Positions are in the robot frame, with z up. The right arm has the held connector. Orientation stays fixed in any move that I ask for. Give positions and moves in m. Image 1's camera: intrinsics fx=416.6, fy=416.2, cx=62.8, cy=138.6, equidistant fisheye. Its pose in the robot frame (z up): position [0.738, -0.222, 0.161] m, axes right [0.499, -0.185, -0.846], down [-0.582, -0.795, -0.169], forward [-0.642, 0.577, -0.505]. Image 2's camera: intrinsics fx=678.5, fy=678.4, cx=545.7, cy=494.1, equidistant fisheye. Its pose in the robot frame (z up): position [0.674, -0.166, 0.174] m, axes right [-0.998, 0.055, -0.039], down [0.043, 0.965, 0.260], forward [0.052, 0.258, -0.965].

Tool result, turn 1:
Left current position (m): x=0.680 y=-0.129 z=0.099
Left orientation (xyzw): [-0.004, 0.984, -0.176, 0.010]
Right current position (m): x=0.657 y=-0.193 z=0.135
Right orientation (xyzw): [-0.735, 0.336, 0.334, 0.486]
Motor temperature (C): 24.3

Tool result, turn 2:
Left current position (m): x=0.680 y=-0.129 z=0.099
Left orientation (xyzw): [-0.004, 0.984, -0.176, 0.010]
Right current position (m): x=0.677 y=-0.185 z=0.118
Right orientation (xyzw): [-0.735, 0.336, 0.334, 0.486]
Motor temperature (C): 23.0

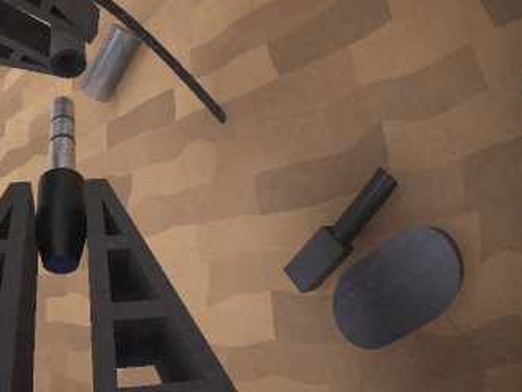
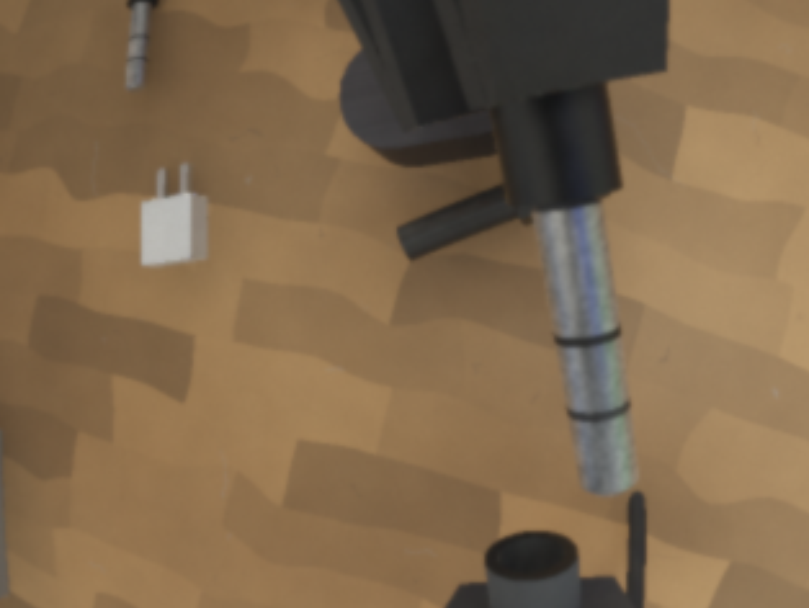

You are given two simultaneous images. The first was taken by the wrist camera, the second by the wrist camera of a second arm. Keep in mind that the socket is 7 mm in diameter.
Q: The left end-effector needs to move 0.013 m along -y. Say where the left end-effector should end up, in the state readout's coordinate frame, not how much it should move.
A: x=0.680 y=-0.142 z=0.099
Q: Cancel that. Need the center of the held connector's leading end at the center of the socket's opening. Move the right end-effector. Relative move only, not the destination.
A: x=0.009 y=0.007 z=0.002
